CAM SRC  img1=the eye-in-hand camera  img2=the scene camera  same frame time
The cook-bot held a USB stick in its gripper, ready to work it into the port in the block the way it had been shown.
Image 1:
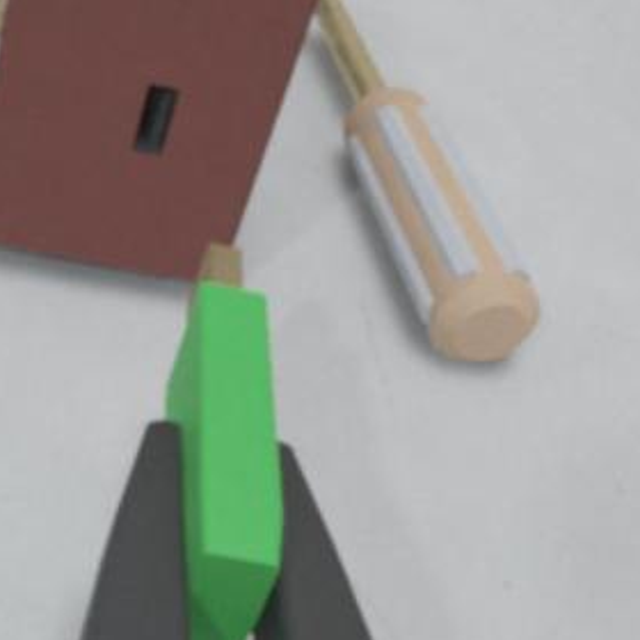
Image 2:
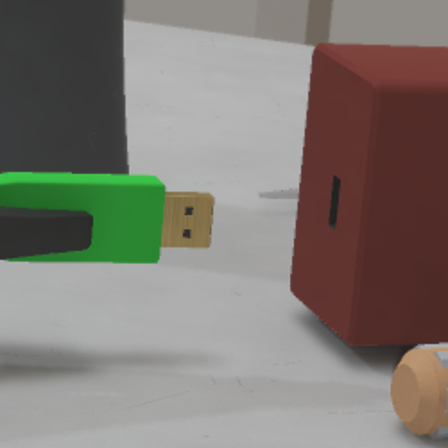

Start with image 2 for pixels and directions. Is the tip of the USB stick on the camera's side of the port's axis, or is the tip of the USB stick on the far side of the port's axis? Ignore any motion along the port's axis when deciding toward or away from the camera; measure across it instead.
Camera's side
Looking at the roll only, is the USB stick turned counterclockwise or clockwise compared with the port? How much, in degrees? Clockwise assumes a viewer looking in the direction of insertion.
0°
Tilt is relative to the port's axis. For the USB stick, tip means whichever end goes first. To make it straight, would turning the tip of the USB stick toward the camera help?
No
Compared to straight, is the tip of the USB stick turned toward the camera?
Yes
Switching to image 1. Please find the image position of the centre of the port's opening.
(155, 120)
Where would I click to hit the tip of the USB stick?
(213, 280)
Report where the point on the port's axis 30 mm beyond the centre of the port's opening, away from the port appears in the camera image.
(156, 242)
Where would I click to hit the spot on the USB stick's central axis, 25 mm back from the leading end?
(215, 417)
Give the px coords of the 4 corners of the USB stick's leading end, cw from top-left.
(208, 241), (242, 248), (218, 317), (185, 310)
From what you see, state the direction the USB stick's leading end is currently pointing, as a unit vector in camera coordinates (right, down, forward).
[0.05, -0.54, 0.84]
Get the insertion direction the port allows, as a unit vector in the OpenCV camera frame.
[0.01, -0.55, 0.84]
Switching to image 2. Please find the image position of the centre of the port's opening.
(334, 202)
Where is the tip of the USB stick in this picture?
(209, 220)
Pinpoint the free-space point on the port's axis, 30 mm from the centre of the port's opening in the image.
(212, 201)
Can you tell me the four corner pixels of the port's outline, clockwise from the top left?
(333, 174), (340, 179), (335, 230), (328, 225)
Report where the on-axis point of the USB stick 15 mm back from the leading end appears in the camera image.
(145, 219)
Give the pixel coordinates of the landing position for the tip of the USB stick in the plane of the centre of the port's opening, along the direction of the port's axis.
(345, 220)
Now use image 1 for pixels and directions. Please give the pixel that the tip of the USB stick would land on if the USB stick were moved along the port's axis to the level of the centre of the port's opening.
(203, 142)
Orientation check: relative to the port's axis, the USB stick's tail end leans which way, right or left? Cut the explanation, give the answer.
Left
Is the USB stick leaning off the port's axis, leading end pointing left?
No
